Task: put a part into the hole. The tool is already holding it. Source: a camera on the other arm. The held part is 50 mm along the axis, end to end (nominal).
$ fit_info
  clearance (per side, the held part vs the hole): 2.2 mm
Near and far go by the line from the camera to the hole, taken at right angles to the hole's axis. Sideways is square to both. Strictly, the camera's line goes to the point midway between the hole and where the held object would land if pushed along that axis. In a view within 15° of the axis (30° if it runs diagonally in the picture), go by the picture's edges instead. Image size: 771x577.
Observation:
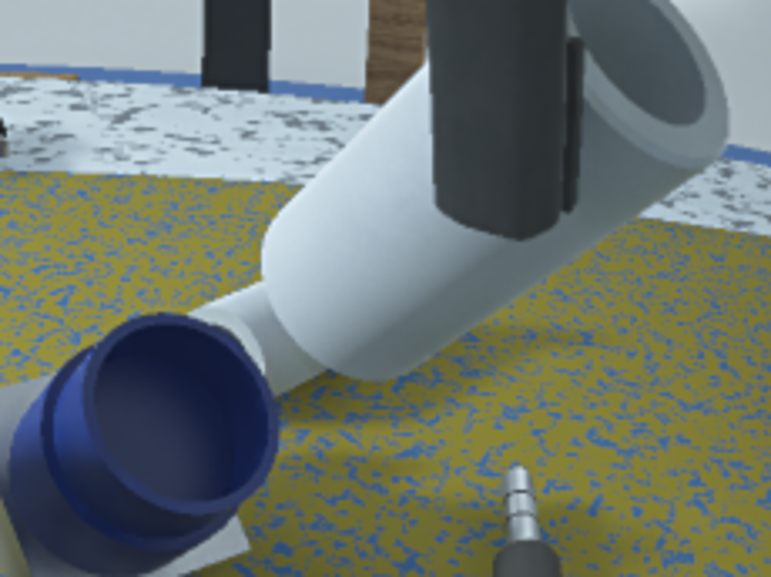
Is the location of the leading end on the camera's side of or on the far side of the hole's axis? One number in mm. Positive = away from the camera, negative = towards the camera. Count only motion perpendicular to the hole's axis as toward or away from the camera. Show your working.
Leading end at (351, 286), hole at (184, 410)
Gap along the axis ≈ 44.4 mm
Pushed straight in, it lands at (194, 419)
Its miss has a component of 2.2 px away from the camera
Scale that way ≈ 5.61 px/mm
Offset = 2.2 / 5.61 = 0.4 mm
Answer: +0.4
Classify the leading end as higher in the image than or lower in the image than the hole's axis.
Lower
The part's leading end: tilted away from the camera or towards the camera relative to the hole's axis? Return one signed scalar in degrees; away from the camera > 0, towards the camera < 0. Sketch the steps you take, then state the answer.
Leading end at (351, 286)
50 mm back along its center line: (638, 47)
If it were straight, that would be at (637, 46)
The difference has a component of 0.1 px towards the camera
At about 5.14 px/mm, that's 0.1 / 5.14 = 0.0 mm
Its tail end leans asin(0.0 / 50) = 0° that way
Answer: 0
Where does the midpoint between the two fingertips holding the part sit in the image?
(562, 126)
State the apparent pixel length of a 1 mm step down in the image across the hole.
6.7
